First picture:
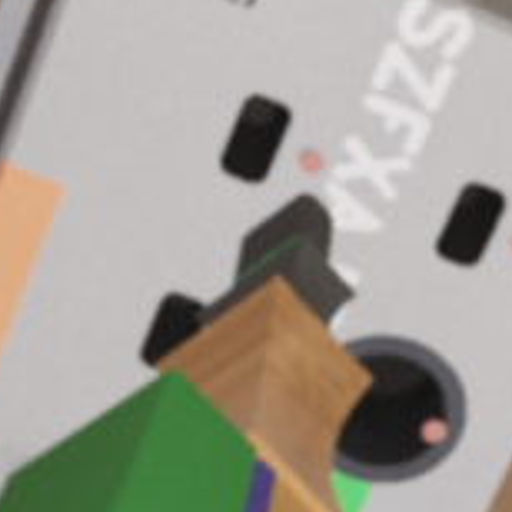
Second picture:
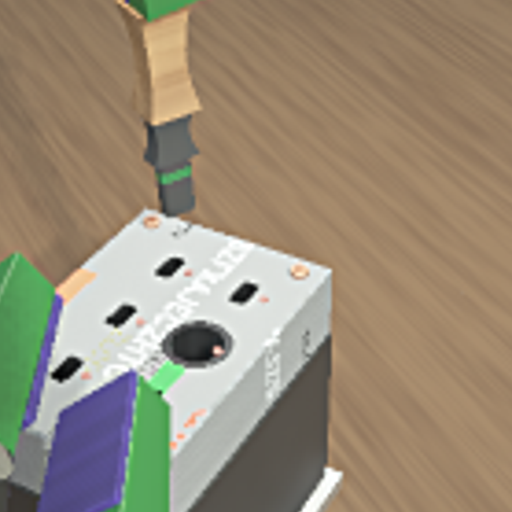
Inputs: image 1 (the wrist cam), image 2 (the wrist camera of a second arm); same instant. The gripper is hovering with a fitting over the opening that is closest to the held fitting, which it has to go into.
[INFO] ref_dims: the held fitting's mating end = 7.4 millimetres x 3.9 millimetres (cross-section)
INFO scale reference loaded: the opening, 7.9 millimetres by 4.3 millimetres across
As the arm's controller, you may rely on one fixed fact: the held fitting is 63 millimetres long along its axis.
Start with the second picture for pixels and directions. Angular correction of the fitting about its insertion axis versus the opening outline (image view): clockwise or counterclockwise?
counterclockwise
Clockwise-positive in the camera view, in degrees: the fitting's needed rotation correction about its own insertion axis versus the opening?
-28°
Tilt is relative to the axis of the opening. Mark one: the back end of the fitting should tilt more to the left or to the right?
right
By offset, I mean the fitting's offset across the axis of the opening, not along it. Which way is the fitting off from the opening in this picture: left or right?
right
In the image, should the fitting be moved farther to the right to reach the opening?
No
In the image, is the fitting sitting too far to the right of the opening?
Yes
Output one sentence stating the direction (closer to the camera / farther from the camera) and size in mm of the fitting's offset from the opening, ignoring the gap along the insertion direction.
The fitting is 1 mm closer to the camera.
